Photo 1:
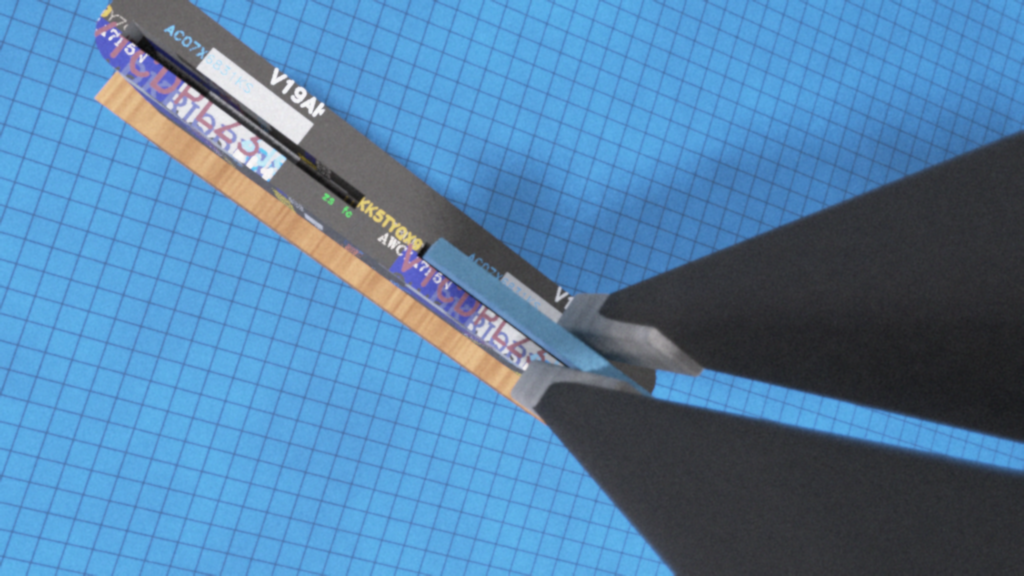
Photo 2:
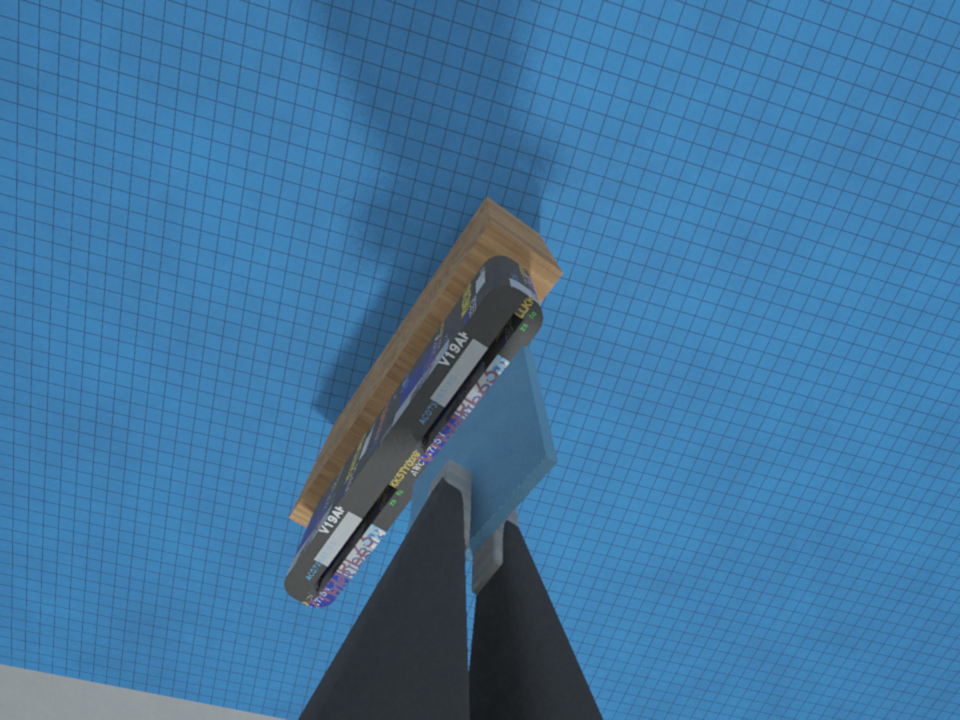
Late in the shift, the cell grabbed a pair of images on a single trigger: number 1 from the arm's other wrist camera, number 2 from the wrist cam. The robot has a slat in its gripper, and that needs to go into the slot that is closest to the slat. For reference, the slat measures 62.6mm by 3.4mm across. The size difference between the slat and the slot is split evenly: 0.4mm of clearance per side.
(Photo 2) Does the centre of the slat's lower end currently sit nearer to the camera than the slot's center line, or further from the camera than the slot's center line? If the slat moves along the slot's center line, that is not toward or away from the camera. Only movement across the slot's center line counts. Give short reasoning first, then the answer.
Photo 2: leading end at [469, 420], slot at [466, 386]
Photo 1: leading end at [540, 336], slot at [522, 324]
Let g be the gap along the axis, d the offset away from photo 2's camera, and s the offset to the right in photo 2
s ≈ 1.3 mm
In photo 2 it looks 10.8 mm out along the axis: 0.4 g + 0.92 d - 0.01 s = 10.8
In photo 1 it looks 4.5 mm out along the axis: 0.26 g - 0.95 d + 0.17 s = 4.5
Solving: g = 22.9 mm, d = 1.8 mm
Answer: further

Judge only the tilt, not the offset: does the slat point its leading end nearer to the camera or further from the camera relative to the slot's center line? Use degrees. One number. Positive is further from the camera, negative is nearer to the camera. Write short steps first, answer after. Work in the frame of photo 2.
If it were straight, the slat would be seen about 27° from end-on
It's seen about 33° from end-on
Its back end leans 33 - 27 = 6° further from the camera, so its leading end points nearer to the camera
Answer: -6

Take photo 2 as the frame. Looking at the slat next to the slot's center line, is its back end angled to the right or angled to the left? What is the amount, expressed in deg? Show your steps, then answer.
Leading end at [469, 420]
50 mm back along its center line: [471, 530]
If it were straight, that would be at [467, 513]
The difference has a component of 5.0 px to the right
At about 4.07 px/mm, that's 5.0 / 4.07 = 1.2 mm
Its back end leans asin(1.2 / 50) = 1° that way, so its leading end points to the left
Answer: 1° right

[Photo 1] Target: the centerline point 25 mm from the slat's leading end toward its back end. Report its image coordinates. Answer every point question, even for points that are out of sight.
[562, 348]

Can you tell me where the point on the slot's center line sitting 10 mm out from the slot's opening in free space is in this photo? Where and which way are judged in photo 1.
[533, 327]

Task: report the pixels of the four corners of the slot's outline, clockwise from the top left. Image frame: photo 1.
[426, 241], [622, 389], [613, 402], [416, 255]

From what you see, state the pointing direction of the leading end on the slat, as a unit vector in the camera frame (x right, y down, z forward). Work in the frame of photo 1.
[-0.13, -0.03, 0.99]

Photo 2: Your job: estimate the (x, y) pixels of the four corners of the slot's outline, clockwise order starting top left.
[513, 312], [523, 319], [423, 454], [413, 448]

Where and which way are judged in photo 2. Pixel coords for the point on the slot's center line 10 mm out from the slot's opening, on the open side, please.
[466, 398]

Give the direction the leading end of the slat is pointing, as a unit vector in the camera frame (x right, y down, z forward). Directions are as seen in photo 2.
[-0.03, -0.46, 0.89]

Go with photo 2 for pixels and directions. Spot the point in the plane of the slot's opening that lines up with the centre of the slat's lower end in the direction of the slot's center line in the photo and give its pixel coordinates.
[470, 391]

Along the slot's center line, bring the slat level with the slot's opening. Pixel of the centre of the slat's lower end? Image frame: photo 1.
[515, 329]
